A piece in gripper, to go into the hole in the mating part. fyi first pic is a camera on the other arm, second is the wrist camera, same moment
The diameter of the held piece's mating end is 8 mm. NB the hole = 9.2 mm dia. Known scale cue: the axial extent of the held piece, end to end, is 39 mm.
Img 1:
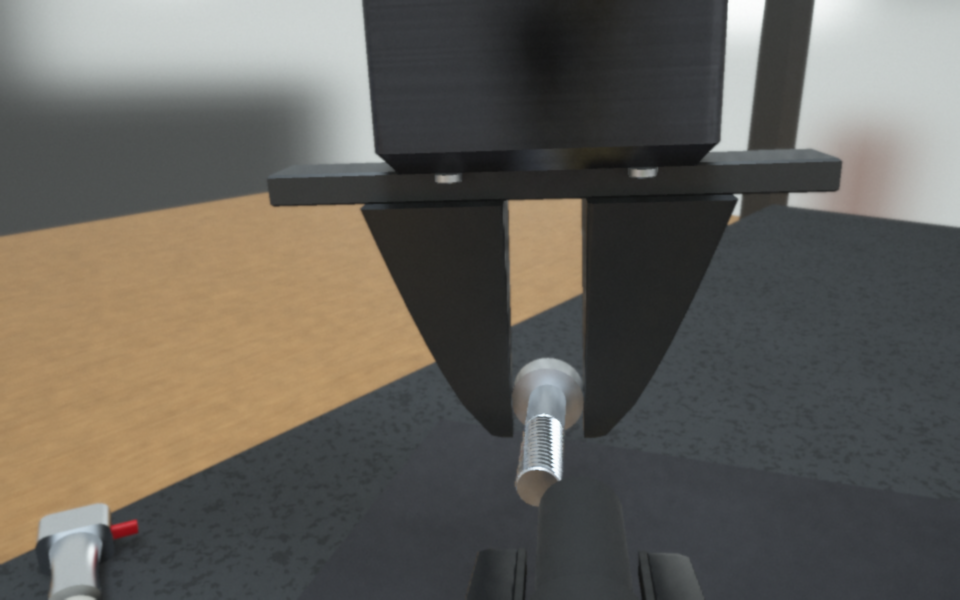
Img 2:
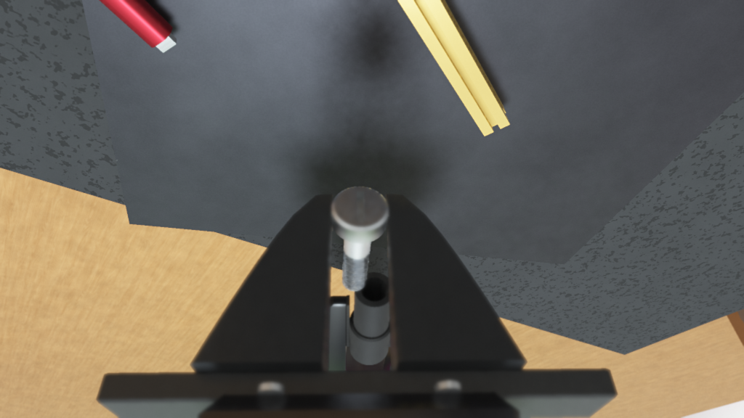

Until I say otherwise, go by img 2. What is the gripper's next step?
Shift the piece 6.8 mm right and 0.8 mm away from the camera. Then slide it straight in.
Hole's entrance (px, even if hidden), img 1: [580, 512]
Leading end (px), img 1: [538, 487]
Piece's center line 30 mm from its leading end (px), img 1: [546, 407]
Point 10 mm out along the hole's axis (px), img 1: [578, 478]
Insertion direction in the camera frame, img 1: [-0.11, 0.31, -0.95]
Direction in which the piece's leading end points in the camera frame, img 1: [-0.13, 0.31, -0.94]
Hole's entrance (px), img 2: [374, 289]
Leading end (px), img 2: [354, 281]
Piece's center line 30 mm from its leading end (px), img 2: [358, 226]
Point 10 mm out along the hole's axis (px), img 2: [375, 273]
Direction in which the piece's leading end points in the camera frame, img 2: [-0.07, 0.61, 0.79]
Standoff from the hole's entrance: 6.1 mm
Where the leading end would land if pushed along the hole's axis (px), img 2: [353, 290]
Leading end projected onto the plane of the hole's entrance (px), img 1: [537, 509]
